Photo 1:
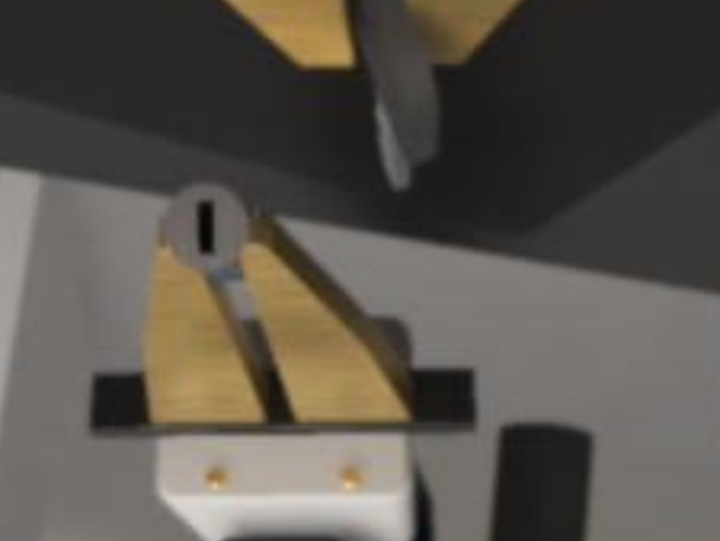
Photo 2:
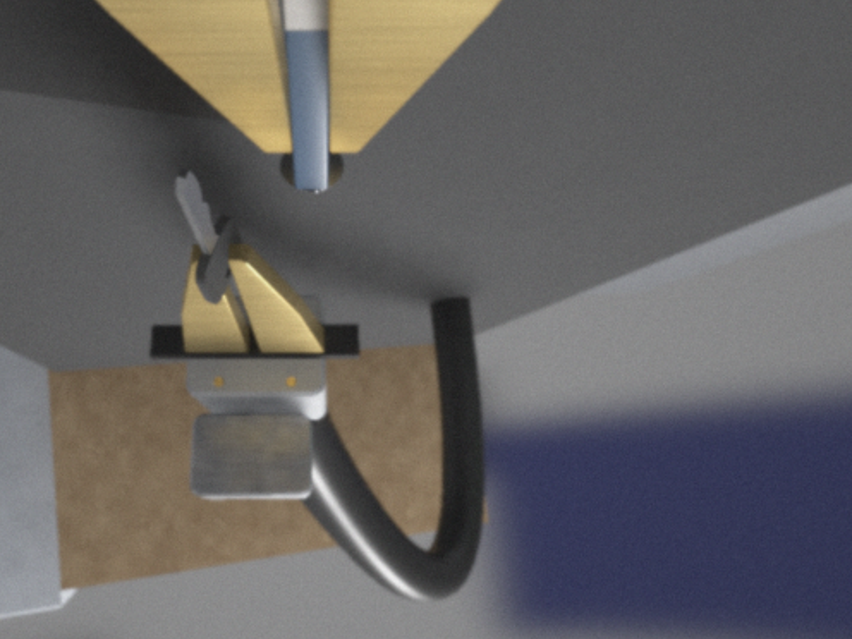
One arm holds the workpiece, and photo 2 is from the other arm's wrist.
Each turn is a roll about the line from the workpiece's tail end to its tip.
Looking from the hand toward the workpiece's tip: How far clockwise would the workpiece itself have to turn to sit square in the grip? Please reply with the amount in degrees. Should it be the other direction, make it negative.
20
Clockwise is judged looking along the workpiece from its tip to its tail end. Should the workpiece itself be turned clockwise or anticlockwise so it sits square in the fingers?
Anticlockwise
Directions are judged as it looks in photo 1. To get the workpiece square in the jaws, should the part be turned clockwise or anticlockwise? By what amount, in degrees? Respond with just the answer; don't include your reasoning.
20° clockwise
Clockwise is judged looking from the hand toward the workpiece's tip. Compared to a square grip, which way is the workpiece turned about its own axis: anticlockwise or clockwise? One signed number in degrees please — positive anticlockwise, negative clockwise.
20
